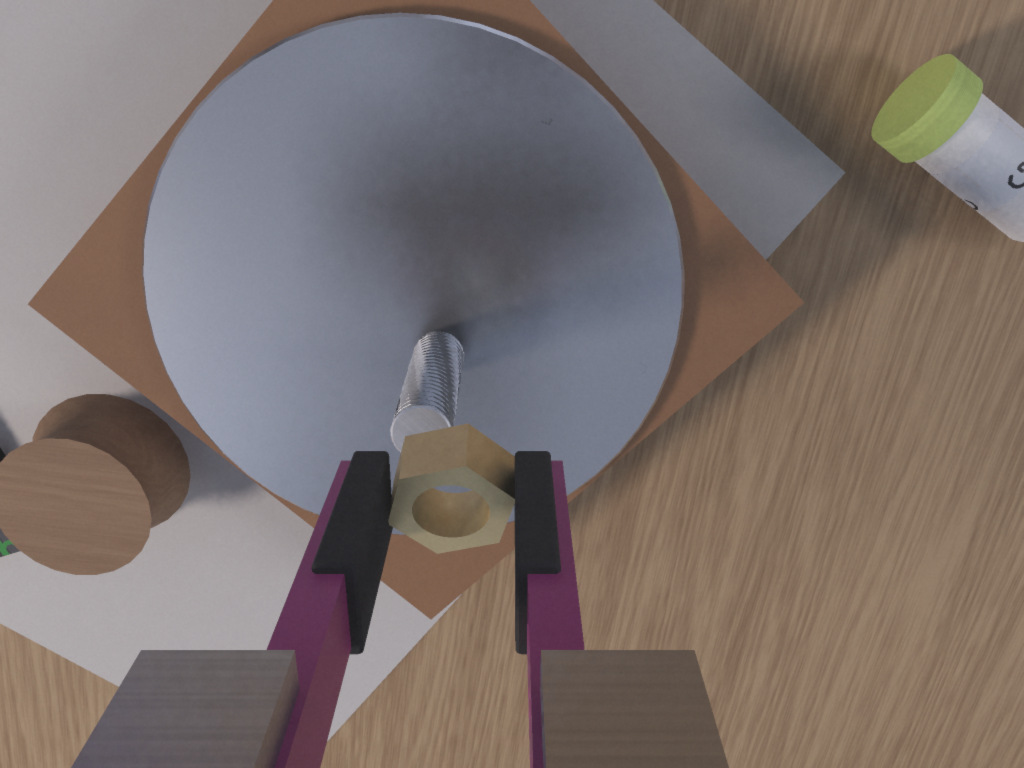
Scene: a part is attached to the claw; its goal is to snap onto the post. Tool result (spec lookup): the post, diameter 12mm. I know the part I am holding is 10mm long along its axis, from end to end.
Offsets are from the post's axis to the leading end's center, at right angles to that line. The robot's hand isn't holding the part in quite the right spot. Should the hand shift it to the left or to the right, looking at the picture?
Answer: It should shift it to the left.
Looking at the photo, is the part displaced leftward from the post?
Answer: No
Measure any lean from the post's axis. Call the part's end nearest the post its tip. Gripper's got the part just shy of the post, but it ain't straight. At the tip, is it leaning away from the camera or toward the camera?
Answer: Toward
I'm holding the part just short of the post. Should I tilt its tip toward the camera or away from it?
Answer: Away from the camera.
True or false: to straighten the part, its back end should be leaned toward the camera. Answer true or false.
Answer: true
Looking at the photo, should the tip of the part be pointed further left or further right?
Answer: It should be pointed further right.
